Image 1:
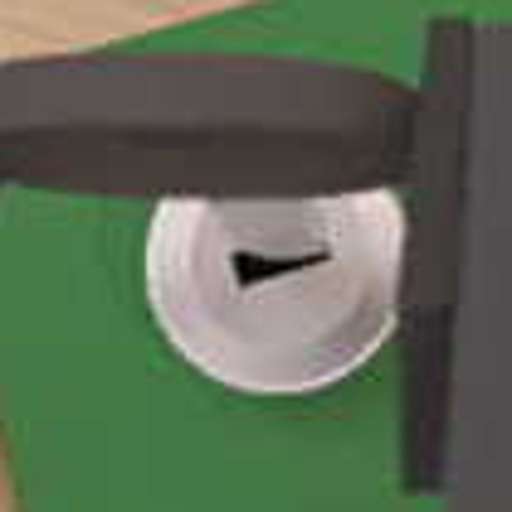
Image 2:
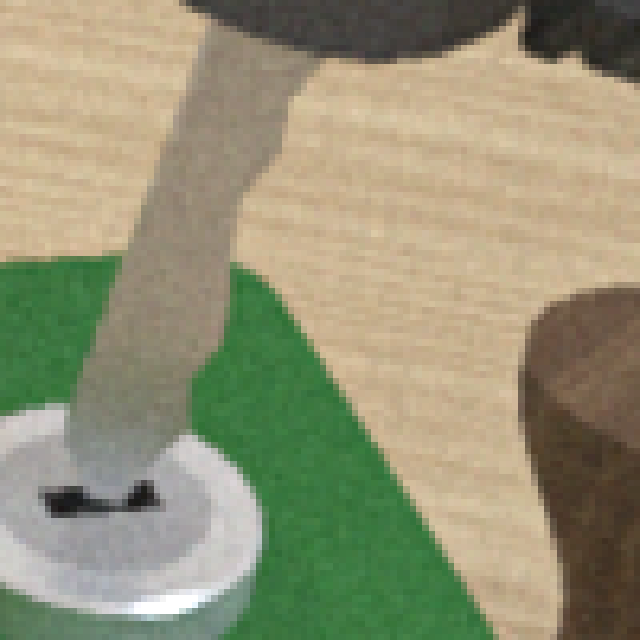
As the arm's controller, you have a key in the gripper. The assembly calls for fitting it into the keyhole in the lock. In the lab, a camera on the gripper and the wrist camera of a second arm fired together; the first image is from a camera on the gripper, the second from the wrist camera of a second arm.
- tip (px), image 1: [283, 241]
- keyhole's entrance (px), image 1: [280, 256]
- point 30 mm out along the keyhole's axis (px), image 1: [313, 184]
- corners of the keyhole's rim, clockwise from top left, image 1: [228, 253], [321, 224], [332, 259], [239, 289]
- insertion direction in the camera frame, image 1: [-0.17, 0.33, 0.93]
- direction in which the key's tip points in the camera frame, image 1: [0.00, 0.34, 0.94]
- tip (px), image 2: [104, 487]
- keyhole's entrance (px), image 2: [101, 499]
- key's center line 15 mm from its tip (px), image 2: [193, 257]
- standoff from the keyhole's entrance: 1.5 mm
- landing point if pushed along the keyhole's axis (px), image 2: [100, 509]
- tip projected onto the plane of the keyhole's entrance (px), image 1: [281, 244]
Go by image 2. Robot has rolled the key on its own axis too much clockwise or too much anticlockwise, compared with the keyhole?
clockwise
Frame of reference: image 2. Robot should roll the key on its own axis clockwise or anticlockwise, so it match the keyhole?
anticlockwise
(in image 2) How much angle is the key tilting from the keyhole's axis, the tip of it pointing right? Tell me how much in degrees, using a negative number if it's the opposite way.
-10
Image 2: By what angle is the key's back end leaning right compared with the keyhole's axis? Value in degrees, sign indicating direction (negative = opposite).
+10
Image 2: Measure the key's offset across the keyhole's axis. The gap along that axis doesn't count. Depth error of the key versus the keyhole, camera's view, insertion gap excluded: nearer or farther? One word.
nearer
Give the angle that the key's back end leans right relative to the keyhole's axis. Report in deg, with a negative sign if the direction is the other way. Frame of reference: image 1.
-10
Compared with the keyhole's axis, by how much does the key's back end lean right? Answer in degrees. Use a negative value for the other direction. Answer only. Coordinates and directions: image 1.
-10
